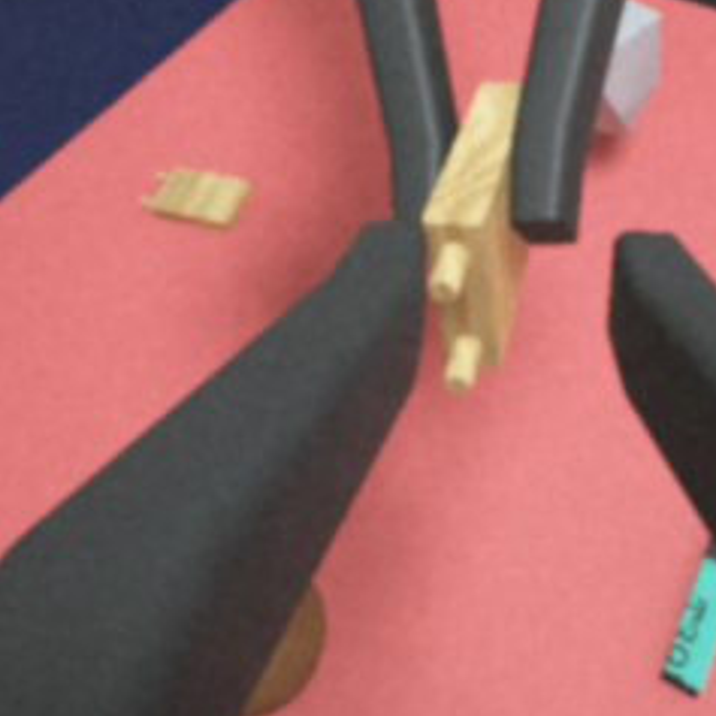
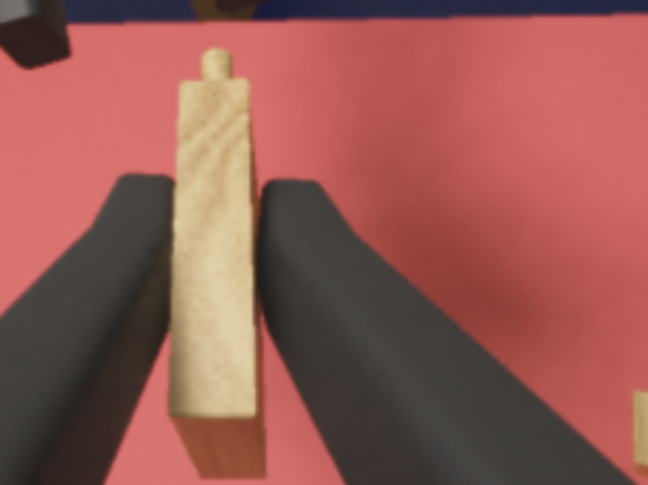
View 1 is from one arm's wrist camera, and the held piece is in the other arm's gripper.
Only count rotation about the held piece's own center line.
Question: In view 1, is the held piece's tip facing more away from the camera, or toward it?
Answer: Toward
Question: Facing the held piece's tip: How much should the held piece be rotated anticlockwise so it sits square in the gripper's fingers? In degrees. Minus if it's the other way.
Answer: 8
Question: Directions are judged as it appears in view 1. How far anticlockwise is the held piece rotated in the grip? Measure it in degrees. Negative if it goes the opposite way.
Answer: -8
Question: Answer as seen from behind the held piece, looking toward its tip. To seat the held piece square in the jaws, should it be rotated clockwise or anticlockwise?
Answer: Clockwise
